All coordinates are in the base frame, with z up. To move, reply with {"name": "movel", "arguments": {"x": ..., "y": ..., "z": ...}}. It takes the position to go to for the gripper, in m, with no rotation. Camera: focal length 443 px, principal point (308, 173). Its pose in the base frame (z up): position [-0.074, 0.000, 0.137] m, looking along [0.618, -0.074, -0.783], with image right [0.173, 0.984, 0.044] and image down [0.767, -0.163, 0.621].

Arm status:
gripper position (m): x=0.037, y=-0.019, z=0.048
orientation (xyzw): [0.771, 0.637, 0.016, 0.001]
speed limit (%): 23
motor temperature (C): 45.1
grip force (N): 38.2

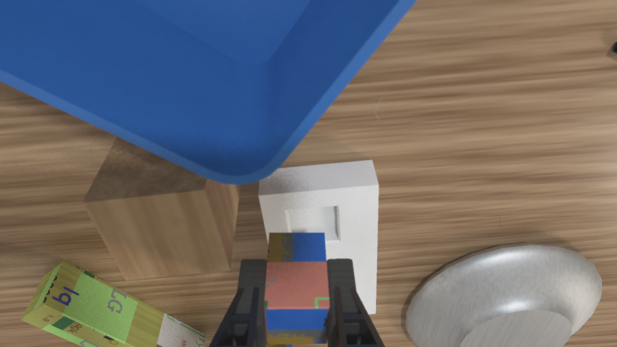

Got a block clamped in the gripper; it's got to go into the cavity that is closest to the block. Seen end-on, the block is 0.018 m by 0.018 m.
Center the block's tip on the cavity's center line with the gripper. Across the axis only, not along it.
{"name": "movel", "arguments": {"x": 0.048, "y": -0.014, "z": 0.048}}
